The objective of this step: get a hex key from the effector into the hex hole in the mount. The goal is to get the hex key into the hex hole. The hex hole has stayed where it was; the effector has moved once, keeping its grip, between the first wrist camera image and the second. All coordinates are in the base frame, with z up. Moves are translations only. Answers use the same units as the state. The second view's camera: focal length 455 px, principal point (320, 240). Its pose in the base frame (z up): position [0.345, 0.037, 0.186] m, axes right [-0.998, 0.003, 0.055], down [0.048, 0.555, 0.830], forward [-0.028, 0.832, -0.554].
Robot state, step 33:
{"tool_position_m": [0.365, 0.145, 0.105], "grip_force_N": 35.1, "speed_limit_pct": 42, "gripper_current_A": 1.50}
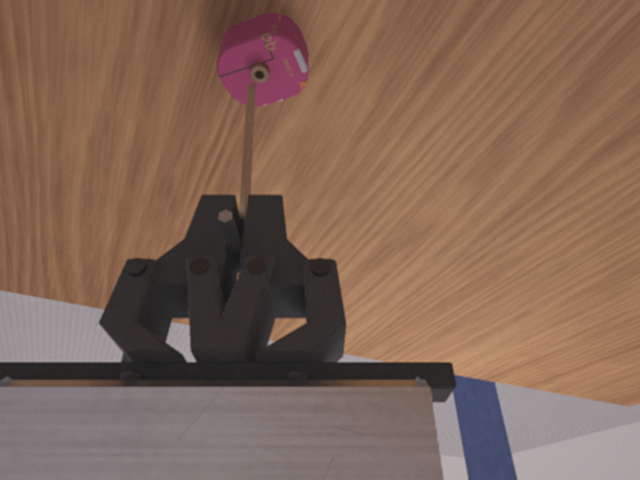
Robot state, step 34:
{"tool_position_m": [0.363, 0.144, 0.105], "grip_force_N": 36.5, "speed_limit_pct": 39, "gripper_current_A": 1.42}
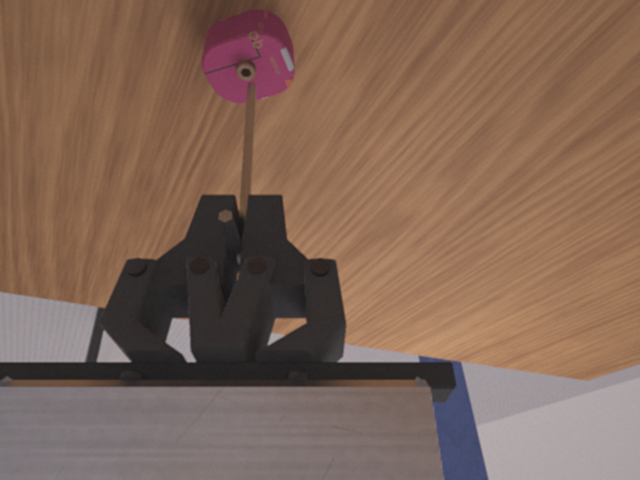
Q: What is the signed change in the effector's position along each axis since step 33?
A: [-0.002, -0.001, 0.000]

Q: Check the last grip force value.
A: 36.5 N

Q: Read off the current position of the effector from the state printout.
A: [0.363, 0.144, 0.105]
